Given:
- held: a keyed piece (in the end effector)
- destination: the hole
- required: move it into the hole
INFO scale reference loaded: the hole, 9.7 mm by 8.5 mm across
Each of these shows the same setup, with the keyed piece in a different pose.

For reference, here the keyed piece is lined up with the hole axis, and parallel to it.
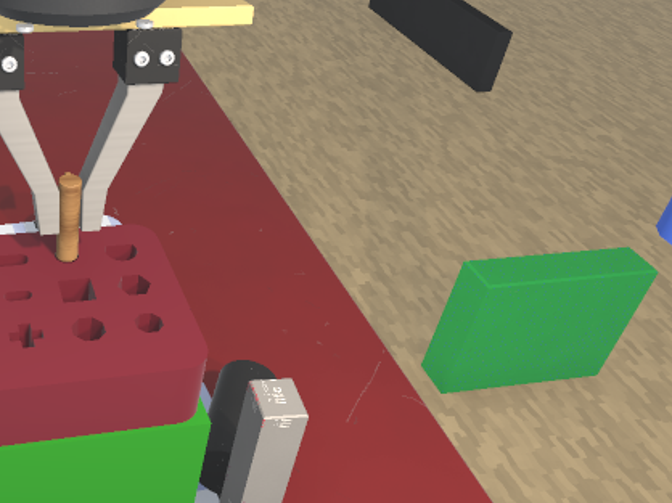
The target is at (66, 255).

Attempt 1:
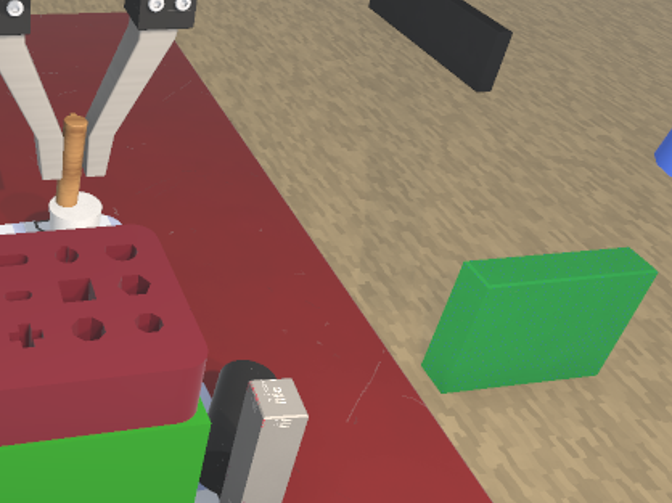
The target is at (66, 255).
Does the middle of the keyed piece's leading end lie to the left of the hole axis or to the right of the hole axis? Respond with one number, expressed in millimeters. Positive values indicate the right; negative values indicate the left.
-1.0
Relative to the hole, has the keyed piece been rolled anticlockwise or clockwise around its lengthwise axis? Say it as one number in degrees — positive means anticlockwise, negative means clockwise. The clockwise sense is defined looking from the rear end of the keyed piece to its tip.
0
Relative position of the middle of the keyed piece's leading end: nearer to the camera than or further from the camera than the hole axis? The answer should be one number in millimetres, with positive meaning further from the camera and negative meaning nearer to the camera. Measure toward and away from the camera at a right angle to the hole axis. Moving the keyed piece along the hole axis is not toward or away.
4.9
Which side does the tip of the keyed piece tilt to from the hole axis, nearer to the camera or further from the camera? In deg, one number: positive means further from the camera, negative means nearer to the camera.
-1

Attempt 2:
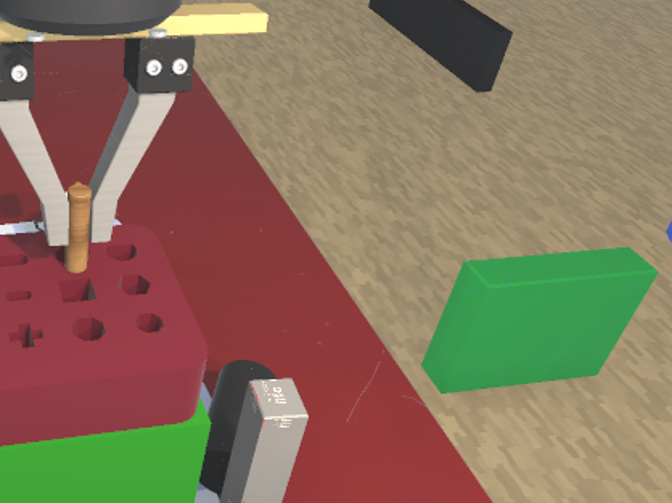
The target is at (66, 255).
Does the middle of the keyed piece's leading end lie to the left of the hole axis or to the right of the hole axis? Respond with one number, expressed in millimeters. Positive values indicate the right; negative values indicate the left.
3.4
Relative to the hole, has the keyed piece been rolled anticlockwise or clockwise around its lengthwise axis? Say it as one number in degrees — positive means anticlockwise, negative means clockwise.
-3
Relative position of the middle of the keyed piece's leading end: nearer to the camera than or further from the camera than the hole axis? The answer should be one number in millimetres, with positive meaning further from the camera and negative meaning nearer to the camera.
-6.0
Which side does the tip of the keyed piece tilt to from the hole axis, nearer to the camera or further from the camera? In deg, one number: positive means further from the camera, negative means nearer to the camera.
0

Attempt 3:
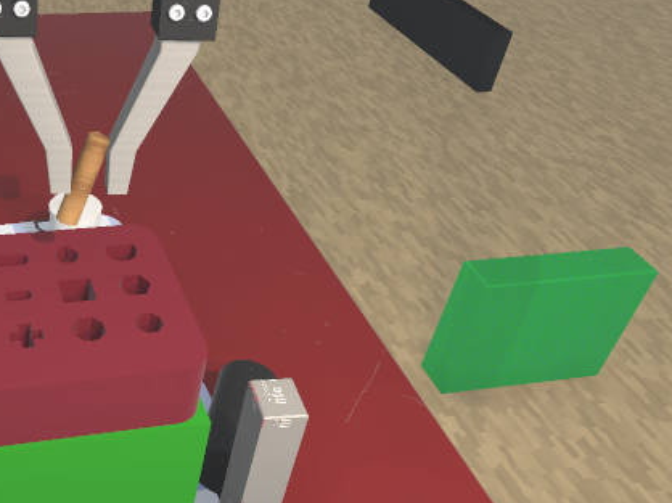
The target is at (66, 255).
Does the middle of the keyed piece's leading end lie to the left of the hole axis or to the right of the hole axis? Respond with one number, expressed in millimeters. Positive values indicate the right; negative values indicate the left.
-0.6
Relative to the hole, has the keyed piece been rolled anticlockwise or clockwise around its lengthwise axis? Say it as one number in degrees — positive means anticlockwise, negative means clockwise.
-8
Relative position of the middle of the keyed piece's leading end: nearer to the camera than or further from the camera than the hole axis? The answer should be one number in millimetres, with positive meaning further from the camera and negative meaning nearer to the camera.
-3.0
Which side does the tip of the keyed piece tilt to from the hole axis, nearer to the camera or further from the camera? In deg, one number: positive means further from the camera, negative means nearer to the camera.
-14

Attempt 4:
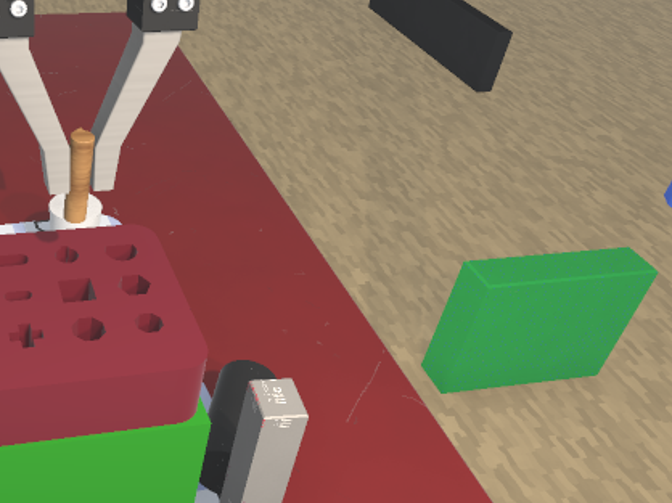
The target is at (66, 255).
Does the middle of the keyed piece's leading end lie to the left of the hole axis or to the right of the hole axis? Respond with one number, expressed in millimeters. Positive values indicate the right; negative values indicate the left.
2.1
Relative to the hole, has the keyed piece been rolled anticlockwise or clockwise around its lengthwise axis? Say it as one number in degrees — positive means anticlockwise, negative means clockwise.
1
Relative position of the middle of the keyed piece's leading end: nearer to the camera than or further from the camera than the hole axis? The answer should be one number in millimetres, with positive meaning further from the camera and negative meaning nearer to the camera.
-3.5
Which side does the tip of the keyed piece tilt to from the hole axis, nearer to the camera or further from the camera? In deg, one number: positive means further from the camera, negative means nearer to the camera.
0

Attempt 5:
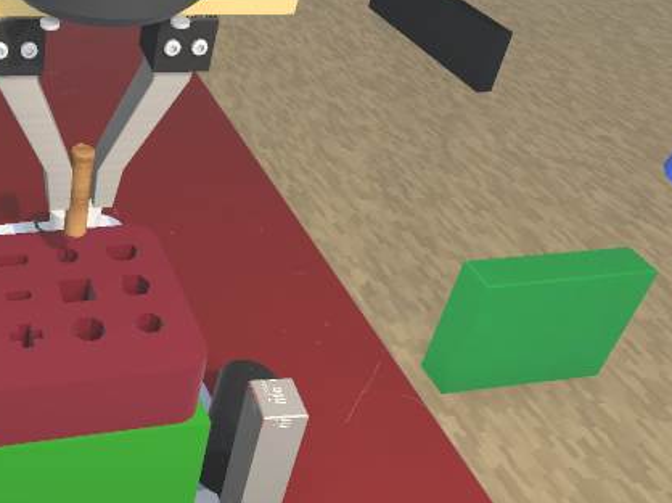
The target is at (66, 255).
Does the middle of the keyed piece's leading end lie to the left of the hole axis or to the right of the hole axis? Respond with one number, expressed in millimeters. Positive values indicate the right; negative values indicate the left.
2.3
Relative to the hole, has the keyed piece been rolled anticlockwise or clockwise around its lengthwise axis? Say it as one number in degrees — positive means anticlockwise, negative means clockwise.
-1
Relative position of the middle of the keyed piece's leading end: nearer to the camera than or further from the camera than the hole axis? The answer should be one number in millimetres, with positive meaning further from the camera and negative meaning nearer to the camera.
-2.3
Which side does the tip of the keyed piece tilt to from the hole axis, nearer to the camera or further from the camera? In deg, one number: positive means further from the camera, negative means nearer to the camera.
-2

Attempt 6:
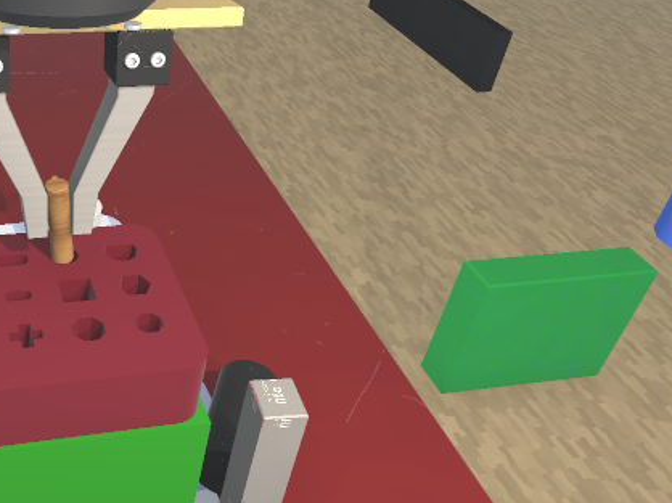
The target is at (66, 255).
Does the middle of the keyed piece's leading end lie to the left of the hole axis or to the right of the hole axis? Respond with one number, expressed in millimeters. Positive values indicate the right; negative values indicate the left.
-1.4
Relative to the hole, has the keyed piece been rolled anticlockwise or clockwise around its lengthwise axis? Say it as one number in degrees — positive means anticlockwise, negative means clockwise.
0
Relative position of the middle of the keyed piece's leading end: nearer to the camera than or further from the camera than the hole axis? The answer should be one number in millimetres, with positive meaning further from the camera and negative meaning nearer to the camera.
-1.7
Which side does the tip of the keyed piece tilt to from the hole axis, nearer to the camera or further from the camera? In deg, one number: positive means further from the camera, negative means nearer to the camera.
3

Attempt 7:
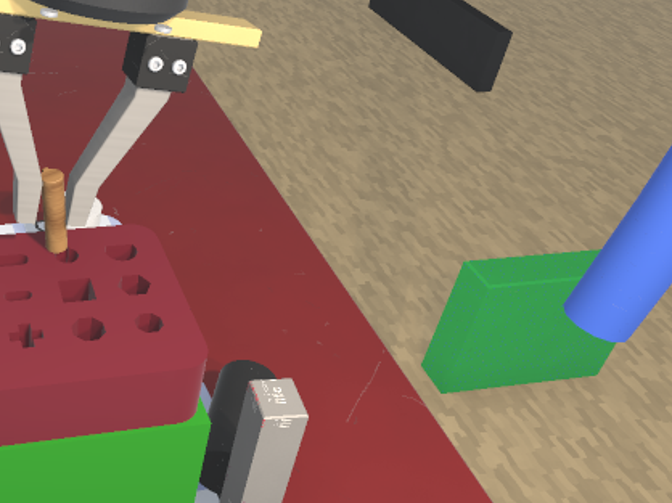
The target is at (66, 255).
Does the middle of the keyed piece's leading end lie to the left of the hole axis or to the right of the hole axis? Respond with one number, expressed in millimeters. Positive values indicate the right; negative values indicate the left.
-3.6
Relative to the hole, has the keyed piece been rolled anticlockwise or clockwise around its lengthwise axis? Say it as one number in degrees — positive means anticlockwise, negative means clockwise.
19
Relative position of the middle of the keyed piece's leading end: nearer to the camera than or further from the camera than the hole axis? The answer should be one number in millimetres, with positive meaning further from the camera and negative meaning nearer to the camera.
4.1
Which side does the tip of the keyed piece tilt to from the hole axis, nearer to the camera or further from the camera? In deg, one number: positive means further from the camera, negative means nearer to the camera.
4
